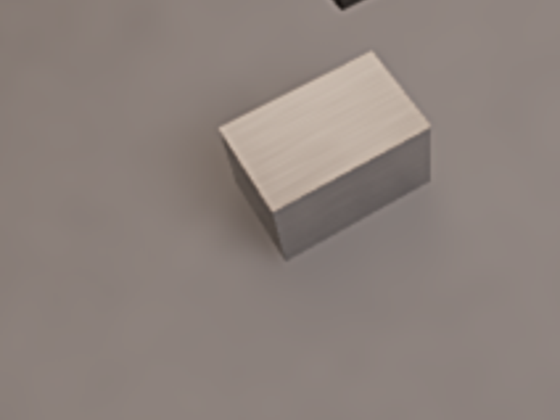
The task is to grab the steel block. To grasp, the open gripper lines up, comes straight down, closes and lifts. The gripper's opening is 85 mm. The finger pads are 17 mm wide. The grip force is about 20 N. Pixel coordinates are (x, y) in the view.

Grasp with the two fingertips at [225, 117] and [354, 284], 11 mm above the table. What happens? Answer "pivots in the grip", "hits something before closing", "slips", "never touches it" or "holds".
holds
